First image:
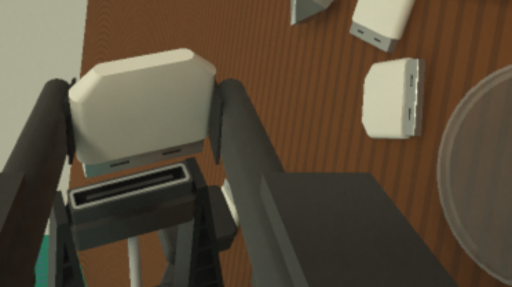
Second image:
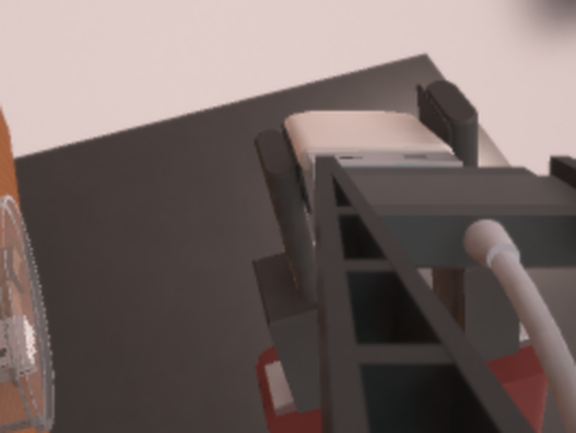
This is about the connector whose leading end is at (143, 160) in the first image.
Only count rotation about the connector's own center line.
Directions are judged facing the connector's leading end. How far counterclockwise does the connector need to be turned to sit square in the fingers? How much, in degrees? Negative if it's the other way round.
17
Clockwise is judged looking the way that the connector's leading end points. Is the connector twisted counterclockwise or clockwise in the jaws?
counterclockwise
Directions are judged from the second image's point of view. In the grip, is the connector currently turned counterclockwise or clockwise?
clockwise
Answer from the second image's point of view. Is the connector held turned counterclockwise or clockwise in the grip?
clockwise
